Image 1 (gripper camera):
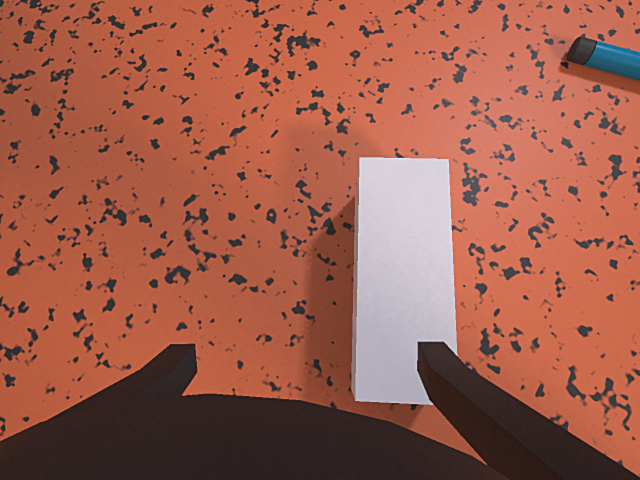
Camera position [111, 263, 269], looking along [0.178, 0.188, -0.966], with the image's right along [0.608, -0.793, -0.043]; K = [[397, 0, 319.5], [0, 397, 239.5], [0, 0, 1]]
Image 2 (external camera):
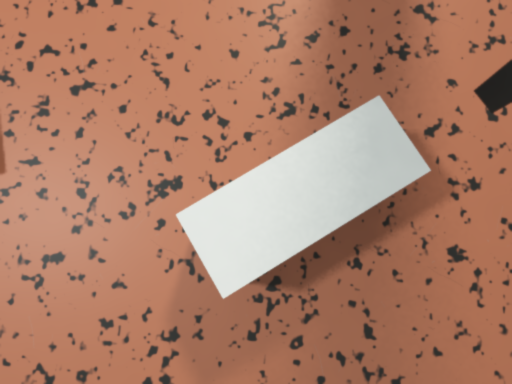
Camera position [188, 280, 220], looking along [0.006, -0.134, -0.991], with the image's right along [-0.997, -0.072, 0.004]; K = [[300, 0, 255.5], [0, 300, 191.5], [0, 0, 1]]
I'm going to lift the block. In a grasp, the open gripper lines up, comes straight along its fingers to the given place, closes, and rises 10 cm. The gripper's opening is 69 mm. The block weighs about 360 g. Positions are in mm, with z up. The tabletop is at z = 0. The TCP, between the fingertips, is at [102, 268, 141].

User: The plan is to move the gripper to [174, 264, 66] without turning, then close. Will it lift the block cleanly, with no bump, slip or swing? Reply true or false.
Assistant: false

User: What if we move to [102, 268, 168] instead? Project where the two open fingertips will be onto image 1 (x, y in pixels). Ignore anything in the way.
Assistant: [159, 361] and [438, 359]

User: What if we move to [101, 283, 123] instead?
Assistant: [182, 333] and [372, 331]

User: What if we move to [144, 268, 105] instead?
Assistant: [291, 273] and [457, 270]
